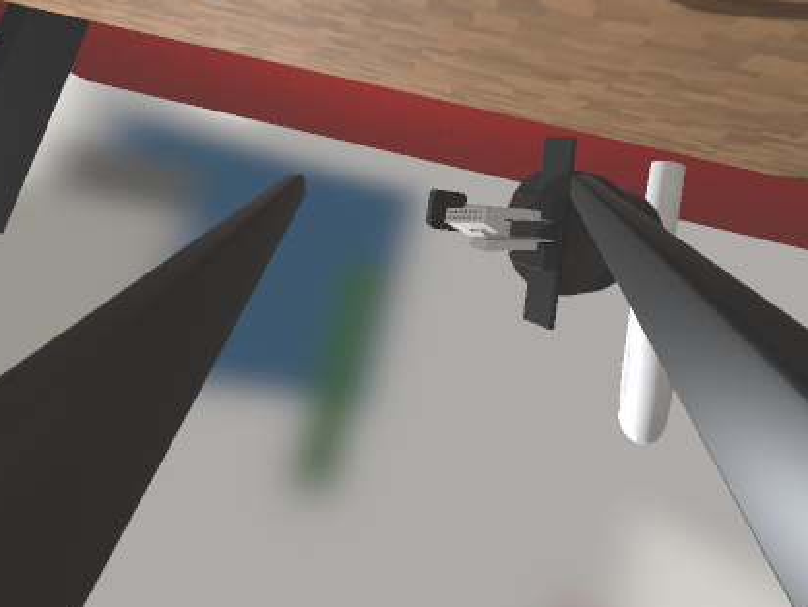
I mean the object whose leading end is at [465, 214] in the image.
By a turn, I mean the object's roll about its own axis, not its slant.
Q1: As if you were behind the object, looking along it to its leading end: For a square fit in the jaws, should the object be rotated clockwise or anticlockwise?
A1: anticlockwise
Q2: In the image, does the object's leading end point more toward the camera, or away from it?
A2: toward
